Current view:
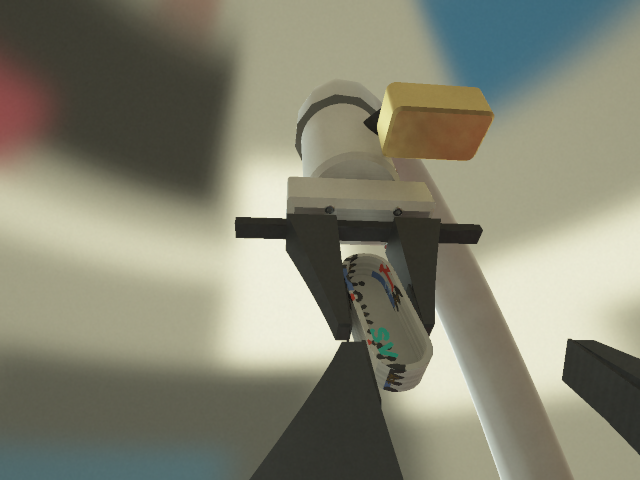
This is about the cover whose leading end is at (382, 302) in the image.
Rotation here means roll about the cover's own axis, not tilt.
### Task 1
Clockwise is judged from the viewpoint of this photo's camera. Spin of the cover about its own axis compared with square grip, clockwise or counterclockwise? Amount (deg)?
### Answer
8.8 degrees counterclockwise
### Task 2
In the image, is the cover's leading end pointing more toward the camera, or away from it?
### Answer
Toward
